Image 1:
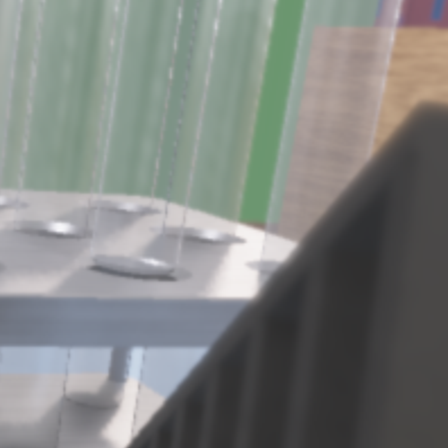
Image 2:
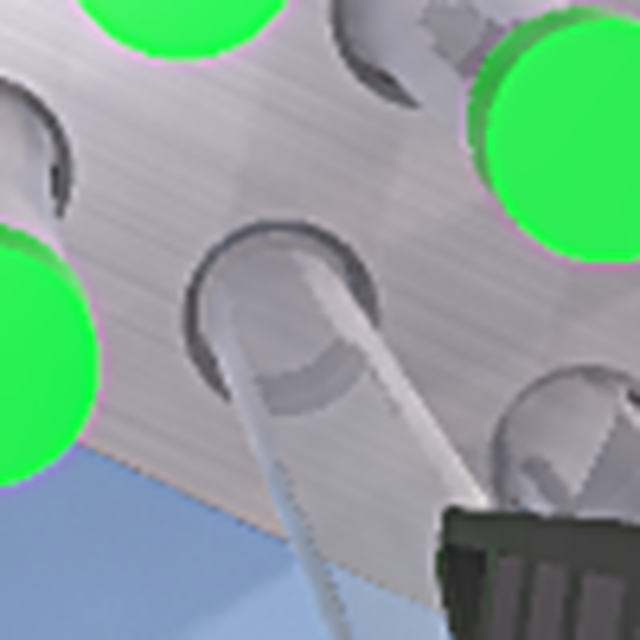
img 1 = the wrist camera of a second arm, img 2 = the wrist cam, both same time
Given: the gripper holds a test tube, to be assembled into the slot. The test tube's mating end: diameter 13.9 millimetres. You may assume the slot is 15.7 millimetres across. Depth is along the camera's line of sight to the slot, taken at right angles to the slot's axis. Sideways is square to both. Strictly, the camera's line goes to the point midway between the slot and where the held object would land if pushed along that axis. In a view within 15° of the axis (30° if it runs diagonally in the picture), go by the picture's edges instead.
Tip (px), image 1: (132,266)
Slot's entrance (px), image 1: (133,267)
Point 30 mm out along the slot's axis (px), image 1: (160,80)
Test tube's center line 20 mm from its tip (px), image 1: (151,143)
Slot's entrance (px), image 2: (281,318)
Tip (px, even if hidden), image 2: (279,319)
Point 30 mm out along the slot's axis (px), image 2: (334,426)
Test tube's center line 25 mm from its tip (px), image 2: (325,407)
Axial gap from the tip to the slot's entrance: 0.0002 m
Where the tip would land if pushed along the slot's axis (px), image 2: (278,318)
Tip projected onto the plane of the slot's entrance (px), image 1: (132,267)
